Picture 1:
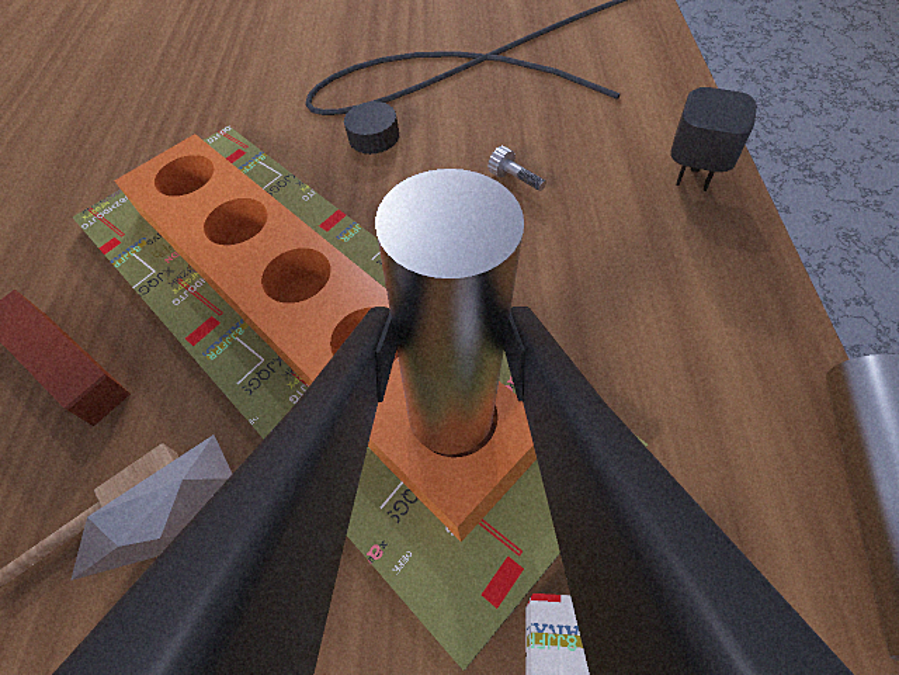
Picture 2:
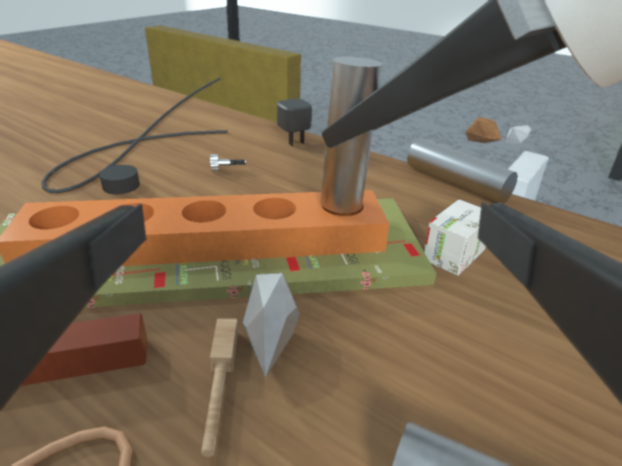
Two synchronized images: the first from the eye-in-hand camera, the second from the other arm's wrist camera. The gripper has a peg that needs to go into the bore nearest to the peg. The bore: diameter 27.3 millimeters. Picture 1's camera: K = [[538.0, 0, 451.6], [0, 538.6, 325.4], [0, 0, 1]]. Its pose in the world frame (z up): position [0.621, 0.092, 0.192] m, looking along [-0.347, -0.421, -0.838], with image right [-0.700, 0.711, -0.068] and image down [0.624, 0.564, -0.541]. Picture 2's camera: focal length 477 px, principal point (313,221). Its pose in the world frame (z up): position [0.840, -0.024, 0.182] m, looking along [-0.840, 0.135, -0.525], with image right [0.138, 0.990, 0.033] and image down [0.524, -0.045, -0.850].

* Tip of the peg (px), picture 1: (450,413)
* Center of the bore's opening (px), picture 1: (455,416)
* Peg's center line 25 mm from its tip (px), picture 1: (450,377)
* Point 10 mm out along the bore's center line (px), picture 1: (453,403)
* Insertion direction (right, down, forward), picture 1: [0.07, 0.54, 0.84]
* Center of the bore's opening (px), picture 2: (342,205)
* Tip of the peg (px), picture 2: (341,203)
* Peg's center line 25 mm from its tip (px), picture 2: (345,167)
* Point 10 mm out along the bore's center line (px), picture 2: (343,191)
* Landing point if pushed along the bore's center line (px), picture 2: (341,206)
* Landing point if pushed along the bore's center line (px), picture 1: (451,415)
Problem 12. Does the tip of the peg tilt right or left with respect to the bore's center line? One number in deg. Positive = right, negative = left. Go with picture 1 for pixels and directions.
-3.8
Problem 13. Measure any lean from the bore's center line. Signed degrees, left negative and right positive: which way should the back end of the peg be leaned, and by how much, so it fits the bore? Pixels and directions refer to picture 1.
-3.8°
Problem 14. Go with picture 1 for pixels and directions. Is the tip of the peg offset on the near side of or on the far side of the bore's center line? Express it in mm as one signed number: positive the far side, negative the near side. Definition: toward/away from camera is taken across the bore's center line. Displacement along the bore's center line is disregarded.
0.5
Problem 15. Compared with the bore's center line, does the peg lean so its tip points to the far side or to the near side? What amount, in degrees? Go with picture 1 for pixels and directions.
0.8° to the far side
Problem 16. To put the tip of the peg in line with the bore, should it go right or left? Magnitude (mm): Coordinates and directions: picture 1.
1.4 mm right
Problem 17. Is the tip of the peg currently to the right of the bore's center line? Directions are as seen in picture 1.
No
